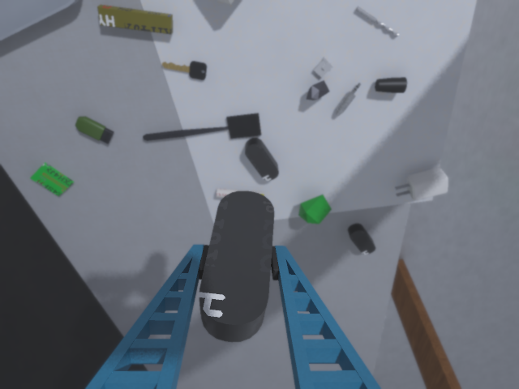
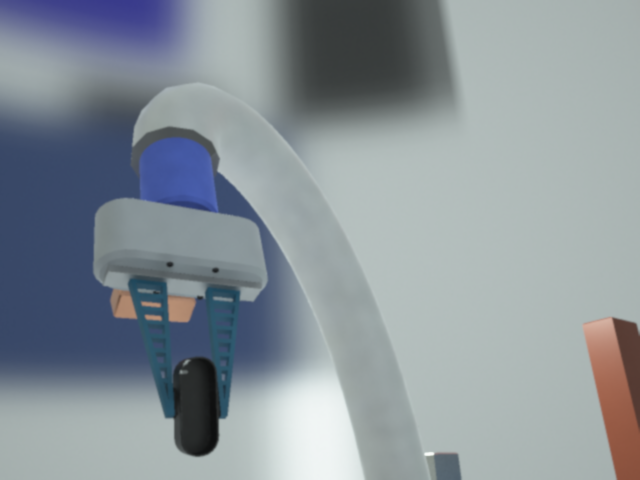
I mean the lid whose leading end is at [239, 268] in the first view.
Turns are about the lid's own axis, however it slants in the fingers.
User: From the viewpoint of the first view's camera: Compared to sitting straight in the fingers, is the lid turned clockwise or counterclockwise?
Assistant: clockwise

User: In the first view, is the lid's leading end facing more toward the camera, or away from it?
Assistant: away
